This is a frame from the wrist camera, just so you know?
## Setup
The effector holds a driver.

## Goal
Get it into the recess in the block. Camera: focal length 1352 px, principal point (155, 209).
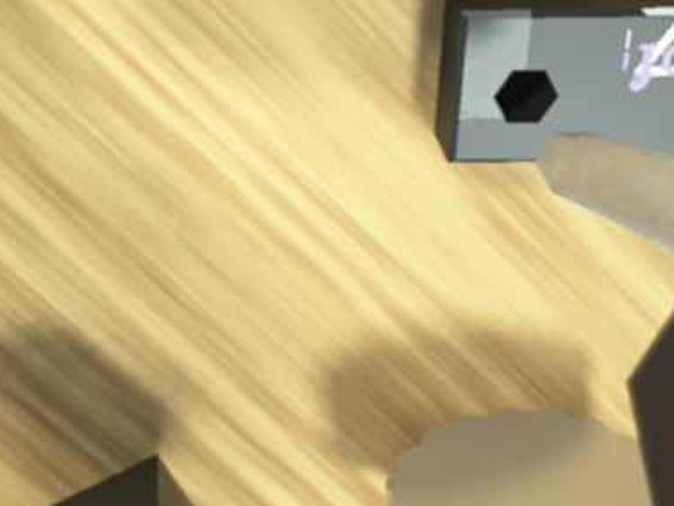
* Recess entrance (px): (525, 96)
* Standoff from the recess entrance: 26 mm
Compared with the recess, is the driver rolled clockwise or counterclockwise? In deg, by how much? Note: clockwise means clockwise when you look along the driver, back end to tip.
Clockwise, 1°
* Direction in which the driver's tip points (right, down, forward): [0.01, -0.15, 0.99]
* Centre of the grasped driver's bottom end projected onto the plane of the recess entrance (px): (524, 96)
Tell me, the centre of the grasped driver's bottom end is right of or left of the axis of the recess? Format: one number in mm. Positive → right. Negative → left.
0
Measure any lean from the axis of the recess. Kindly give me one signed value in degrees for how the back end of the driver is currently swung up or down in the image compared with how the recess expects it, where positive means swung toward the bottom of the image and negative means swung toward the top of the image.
-17°
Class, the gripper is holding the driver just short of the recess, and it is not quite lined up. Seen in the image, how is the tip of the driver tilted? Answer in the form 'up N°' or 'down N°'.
down 17°
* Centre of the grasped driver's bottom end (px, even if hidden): (568, 162)
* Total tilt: 17°
